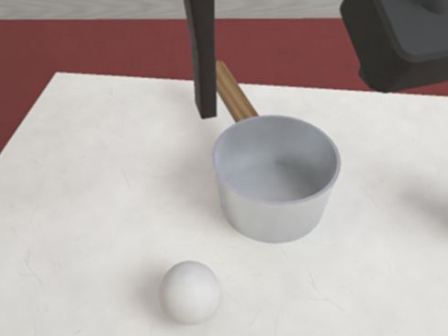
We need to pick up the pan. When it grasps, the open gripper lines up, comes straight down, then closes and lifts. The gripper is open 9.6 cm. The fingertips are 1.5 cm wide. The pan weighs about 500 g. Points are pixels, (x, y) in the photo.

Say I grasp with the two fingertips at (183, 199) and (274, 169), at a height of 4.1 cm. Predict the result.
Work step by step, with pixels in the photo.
Way in: clear.
The fingers overlap it by 2.4 cm from their tips.
Width at the pads: 0.6 cm
Once gripped, the pads press on it head-on.
Weight: about 500 g
Center of mass: (270, 177), 5.9 cm horizontally from the middle of where it's gripped
The pads can hold that.
Answer: It's held firmly, and lifts cleanly.
